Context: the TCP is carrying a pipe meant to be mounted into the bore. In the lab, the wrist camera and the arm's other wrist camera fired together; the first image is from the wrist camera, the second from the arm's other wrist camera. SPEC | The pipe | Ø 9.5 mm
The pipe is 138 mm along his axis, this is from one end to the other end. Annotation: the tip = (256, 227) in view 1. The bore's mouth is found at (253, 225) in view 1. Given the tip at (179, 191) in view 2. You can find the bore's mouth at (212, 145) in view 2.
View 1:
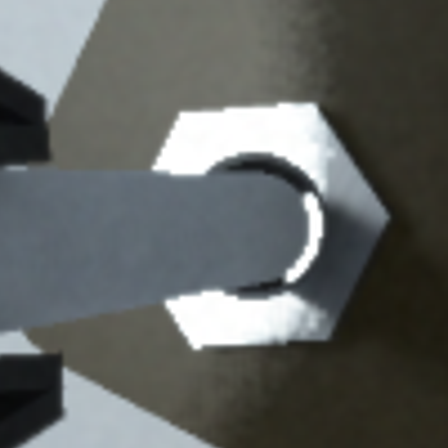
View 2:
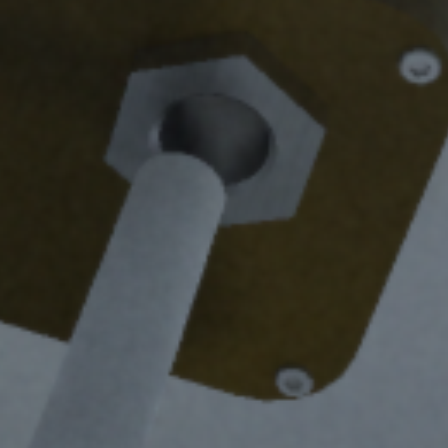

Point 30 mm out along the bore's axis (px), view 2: (174, 330)
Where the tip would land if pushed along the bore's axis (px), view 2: (190, 143)
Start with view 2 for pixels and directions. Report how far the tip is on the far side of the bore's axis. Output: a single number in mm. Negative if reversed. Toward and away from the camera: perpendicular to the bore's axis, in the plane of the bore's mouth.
0.4
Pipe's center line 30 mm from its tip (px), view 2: (112, 375)
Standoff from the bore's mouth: 8.5 mm
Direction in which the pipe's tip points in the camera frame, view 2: [0.31, -0.47, 0.83]
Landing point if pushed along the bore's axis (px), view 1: (279, 231)
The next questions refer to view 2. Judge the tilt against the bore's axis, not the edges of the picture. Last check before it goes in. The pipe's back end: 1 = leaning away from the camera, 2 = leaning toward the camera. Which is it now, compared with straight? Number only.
2
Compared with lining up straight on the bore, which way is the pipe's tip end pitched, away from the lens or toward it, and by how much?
Away from the lens, 2°
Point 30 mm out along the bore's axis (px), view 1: (163, 211)
